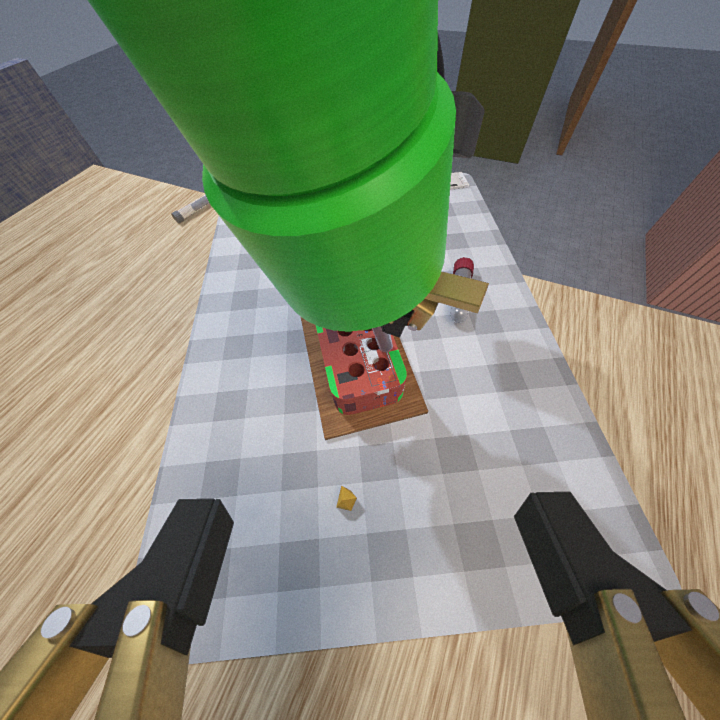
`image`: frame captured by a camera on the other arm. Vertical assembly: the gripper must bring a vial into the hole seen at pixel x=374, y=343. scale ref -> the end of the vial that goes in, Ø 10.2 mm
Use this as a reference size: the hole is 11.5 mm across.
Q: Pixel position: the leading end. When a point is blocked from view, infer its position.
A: (386, 346)
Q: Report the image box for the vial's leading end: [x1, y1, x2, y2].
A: [379, 341, 392, 352]
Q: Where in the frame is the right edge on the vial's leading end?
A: (392, 346)
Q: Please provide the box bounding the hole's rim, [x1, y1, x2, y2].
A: [366, 337, 381, 349]
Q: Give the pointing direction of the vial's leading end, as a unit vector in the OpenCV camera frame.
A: [0.20, 0.36, 0.91]
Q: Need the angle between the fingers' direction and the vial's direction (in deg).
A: 0 degrees
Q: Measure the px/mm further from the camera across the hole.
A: 1.1
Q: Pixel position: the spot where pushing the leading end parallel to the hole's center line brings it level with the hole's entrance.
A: (386, 348)
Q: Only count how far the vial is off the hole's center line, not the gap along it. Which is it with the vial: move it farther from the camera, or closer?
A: Move it farther from the camera, 4.3 mm.
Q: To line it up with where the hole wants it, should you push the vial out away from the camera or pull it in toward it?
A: Push out
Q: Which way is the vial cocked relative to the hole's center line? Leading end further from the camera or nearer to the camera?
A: further
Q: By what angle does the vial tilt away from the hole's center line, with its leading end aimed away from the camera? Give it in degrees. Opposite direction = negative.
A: 9
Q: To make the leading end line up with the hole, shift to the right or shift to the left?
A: left
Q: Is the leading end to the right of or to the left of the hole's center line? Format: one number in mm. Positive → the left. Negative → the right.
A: -8.8
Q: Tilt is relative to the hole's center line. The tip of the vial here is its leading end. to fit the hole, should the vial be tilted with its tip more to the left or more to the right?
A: left
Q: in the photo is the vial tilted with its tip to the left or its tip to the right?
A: right
